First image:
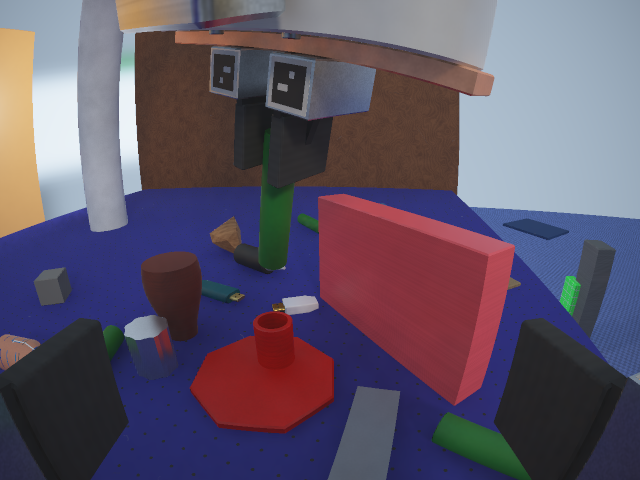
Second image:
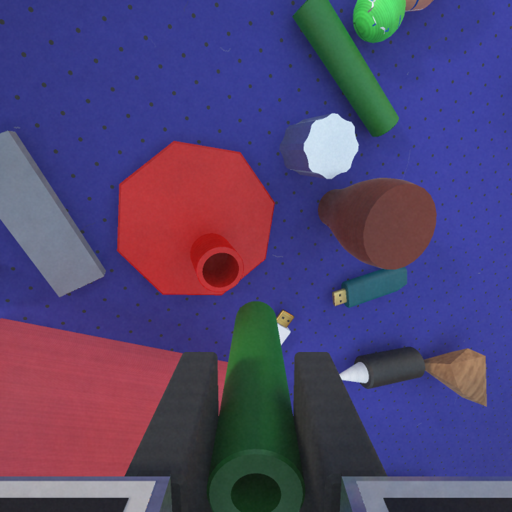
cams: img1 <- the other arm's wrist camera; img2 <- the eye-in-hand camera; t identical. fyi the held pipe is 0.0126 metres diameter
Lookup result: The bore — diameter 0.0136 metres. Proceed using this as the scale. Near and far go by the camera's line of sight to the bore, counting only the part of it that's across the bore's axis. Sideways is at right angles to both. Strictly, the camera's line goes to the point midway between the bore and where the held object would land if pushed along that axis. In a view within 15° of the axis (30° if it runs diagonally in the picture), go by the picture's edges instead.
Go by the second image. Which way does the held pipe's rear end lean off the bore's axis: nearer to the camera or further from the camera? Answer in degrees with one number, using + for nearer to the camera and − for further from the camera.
15.4
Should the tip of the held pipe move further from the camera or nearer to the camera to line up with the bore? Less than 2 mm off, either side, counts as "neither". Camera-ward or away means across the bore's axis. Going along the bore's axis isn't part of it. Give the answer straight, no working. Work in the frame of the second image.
Nearer
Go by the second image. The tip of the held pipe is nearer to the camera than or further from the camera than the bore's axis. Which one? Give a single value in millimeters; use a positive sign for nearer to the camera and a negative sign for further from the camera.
-9.7
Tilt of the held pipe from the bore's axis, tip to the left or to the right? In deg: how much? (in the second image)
Right, 11.6°
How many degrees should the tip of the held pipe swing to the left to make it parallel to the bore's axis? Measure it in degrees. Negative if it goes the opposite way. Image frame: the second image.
11.6
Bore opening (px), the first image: (272, 320)
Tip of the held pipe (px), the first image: (272, 260)
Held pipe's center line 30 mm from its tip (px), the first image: (276, 200)
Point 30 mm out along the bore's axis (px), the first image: (267, 257)
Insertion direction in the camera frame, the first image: [0.03, 0.96, 0.29]
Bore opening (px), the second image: (221, 270)
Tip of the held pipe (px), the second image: (256, 320)
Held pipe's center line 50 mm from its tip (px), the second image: (256, 446)
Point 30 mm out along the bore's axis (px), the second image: (242, 306)
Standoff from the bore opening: 25.0 mm
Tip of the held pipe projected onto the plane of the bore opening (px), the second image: (236, 288)
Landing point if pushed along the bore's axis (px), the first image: (276, 309)
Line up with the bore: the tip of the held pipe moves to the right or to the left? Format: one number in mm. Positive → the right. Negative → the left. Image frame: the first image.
-2.1
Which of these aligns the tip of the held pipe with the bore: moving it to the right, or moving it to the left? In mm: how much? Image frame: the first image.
Left, 2.1 mm
